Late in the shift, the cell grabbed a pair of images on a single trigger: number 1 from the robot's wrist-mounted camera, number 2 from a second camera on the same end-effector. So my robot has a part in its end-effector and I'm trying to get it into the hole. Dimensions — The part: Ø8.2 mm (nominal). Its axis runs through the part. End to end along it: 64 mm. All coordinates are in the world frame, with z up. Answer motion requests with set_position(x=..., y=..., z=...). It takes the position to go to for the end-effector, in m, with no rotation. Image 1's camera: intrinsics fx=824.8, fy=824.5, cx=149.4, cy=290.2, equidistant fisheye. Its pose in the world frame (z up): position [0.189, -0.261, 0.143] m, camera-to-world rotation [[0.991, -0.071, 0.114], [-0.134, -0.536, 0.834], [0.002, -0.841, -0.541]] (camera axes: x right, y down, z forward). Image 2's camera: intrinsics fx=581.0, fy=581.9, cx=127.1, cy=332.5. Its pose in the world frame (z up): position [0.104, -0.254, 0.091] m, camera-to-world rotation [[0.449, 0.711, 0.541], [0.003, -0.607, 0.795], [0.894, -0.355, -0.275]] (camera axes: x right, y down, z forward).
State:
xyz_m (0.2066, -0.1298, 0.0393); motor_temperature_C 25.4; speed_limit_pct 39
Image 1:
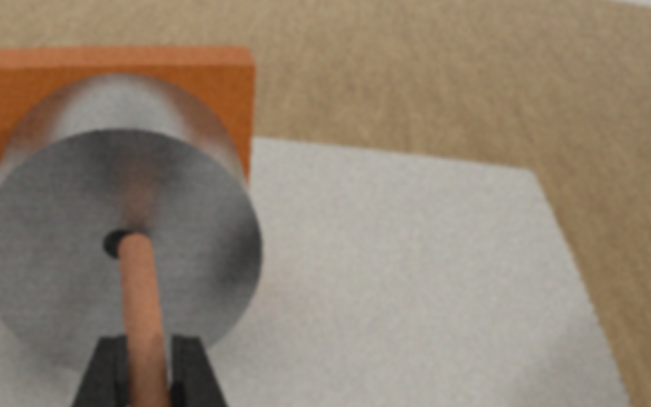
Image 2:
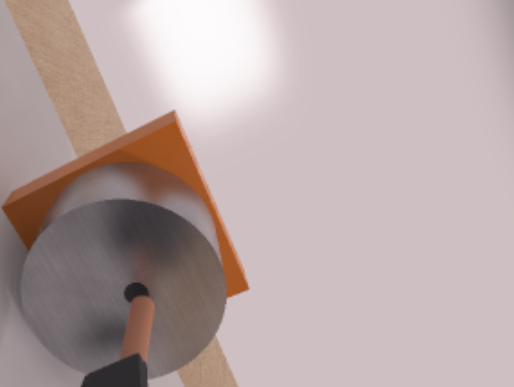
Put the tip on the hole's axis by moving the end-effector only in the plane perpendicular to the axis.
set_position(x=0.2029, y=-0.1294, z=0.0385)
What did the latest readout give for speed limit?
39%
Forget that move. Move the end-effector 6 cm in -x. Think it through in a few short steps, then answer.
Now at (0.2066, -0.1298, 0.0393)
Move by (-0.0600, 0.0000, 0.0000)
x: 0.2066 - 0.0600 = 0.1466
y: -0.1298 + 0.0000 = -0.1298
z: 0.0393 + 0.0000 = 0.0393
=> set_position(x=0.1466, y=-0.1298, z=0.0393)
